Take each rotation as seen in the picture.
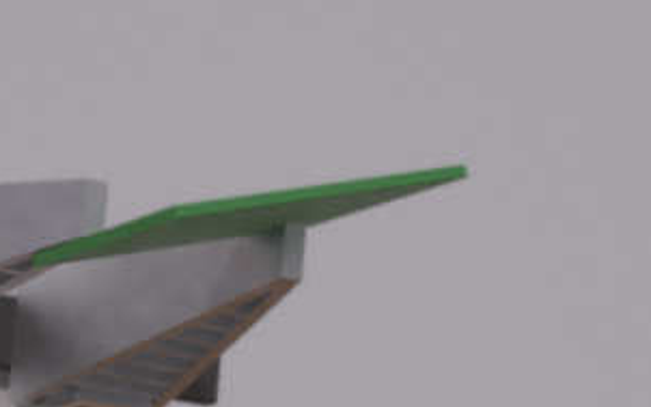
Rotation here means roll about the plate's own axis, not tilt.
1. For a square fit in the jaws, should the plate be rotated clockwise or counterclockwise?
clockwise
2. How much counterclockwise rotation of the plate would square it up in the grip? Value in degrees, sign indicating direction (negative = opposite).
-18
